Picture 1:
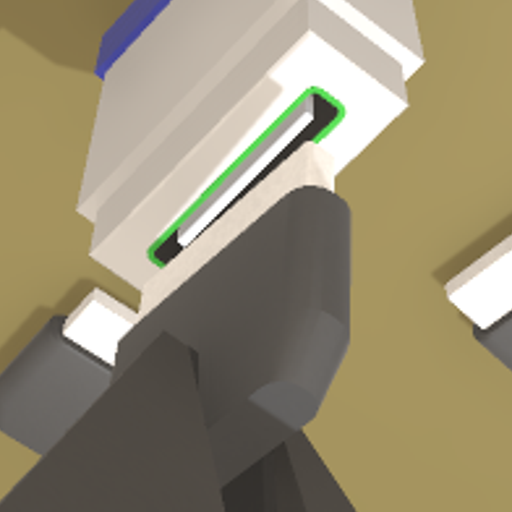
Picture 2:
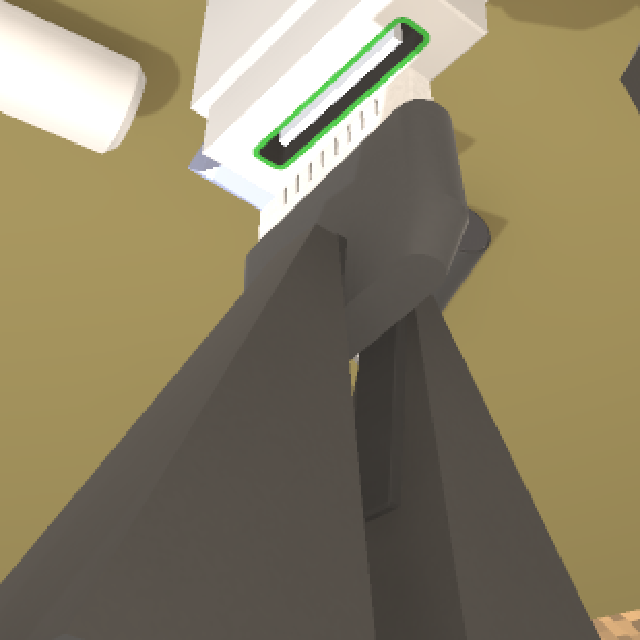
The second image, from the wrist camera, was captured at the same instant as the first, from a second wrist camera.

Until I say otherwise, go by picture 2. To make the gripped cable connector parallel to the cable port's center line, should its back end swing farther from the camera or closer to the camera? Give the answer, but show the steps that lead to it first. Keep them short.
If it were straight, the gripped cable connector would be seen about 43° from end-on
It's seen about 37° from end-on
Its back end leans 43 - 37 = 6° closer to the camera, so its leading end points farther from the camera
Answer: farther

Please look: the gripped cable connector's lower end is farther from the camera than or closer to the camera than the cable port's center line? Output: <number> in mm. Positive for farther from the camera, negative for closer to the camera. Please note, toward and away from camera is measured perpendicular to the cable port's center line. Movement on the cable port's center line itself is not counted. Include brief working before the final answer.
Picture 2: leading end at [341, 150], cable port at [337, 98]
Picture 1: leading end at [235, 223], cable port at [243, 184]
Let g be the gap along the axis, d the offset away from picture 2's camera, and s the offset to the right in picture 2
s ≈ 0.8 mm
In picture 2 it looks 6.6 mm out along the axis: 0.65 g + 0.76 d = 6.6
In picture 1 it looks 4.4 mm out along the axis: 0.56 g - 0.83 d = 4.4
Solving: g = 9.1 mm, d = 0.9 mm
Answer: 0.9
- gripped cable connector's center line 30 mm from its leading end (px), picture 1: [212, 439]
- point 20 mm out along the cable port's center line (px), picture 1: [240, 291]
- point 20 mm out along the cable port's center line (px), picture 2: [332, 206]
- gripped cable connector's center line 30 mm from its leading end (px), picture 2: [349, 314]
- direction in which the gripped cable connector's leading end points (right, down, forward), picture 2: [-0.03, -0.69, 0.72]
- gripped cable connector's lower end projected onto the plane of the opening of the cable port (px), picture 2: [342, 103]
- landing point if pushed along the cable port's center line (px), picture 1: [237, 178]

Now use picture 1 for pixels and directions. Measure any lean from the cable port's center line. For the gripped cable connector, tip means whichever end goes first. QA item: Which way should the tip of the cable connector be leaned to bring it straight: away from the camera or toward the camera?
The tip should be leaned 7° away from the camera.

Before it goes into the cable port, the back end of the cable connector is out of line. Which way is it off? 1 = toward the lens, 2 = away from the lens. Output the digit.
2
